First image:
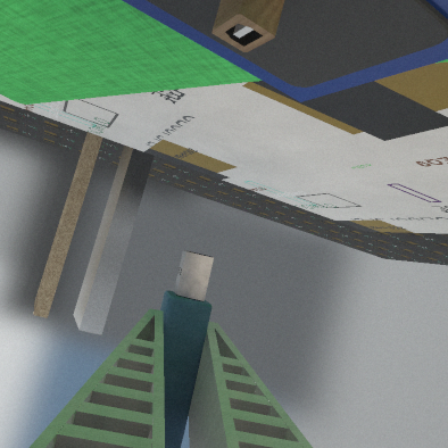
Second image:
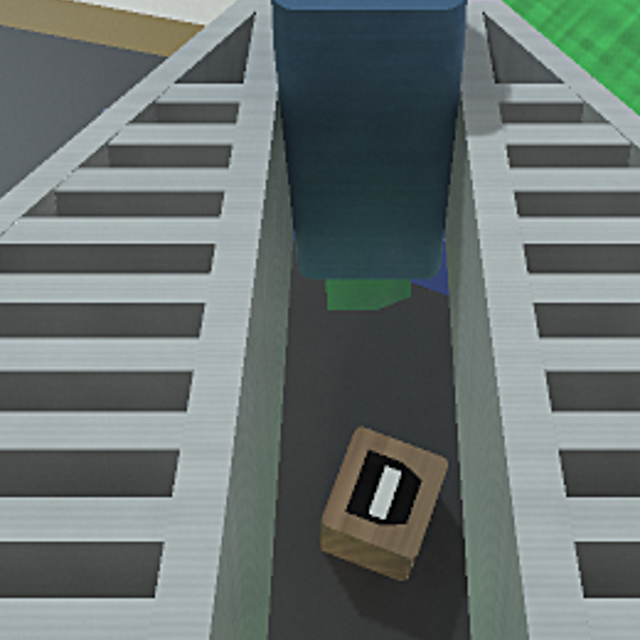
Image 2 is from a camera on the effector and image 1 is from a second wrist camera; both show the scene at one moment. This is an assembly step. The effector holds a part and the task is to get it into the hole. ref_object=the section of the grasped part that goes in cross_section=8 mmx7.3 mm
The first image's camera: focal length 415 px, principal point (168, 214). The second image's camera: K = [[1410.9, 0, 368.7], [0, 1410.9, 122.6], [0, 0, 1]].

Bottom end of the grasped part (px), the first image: (197, 253)
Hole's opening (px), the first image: (242, 34)
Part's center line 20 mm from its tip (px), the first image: (181, 326)
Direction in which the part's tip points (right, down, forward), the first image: [0.23, -0.97, 0.08]
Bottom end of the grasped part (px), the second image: (369, 268)
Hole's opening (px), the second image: (385, 491)
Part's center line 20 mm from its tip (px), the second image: (369, 165)
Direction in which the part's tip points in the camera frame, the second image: [0.00, 0.49, 0.87]
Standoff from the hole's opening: 60.1 mm
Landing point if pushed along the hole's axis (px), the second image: (345, 447)
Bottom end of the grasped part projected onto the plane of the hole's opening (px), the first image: (253, 49)
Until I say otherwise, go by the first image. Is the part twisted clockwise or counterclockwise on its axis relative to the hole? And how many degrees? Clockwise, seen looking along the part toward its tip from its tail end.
Counterclockwise, 20°
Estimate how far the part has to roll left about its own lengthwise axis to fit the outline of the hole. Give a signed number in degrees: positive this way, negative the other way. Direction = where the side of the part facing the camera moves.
-20
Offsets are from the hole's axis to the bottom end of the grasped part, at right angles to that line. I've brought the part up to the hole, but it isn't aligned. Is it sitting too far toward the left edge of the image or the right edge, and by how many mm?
The right edge, 4.0 mm
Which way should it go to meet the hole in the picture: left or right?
Left
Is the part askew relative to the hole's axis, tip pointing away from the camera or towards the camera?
Towards
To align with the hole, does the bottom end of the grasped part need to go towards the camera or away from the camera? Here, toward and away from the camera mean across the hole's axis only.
Towards
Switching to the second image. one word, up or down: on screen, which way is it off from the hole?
up
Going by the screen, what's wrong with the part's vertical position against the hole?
It's high
